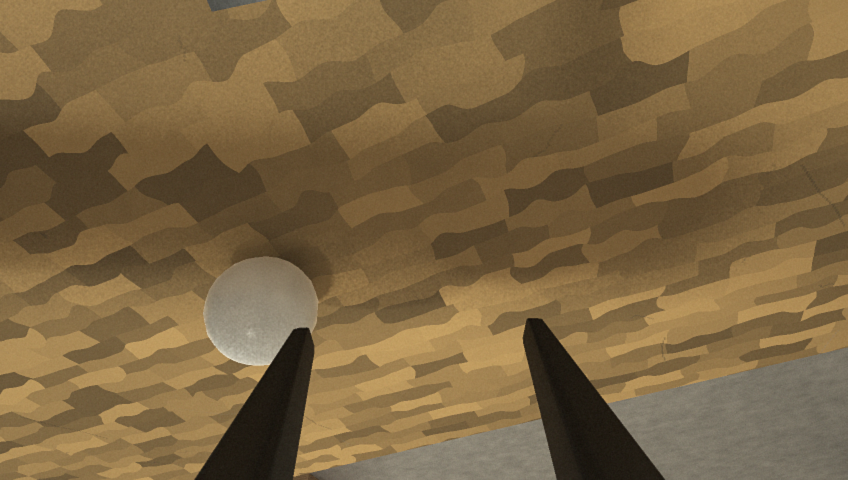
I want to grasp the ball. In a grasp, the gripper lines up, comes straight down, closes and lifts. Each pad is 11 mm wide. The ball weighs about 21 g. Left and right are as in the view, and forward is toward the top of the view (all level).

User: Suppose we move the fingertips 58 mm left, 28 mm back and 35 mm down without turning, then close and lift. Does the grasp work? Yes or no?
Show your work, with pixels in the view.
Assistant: Open fingertips: [183, 314] and [337, 308]
Their height above the table: 23 mm
Way in: clear.
The fingers overlap it by 17 mm from their tips.
Width at the pads: 39 mm
Once gripped, the pads press on it about 10° from head-on.
Weight: about 21 g
Center of mass: [263, 309], 3 mm horizontally from the middle of where it's gripped
The pads can hold that.
Answer: Yes
